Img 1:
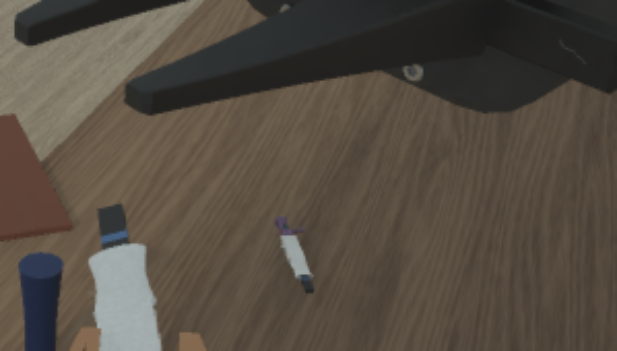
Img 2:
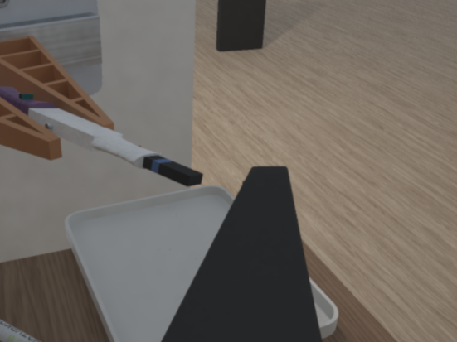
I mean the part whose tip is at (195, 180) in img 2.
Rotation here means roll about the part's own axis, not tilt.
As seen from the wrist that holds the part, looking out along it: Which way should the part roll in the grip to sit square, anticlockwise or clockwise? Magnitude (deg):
Clockwise, 15°

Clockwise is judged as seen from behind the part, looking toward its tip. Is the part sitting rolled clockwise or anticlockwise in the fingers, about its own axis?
Anticlockwise

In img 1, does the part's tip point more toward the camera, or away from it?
Away
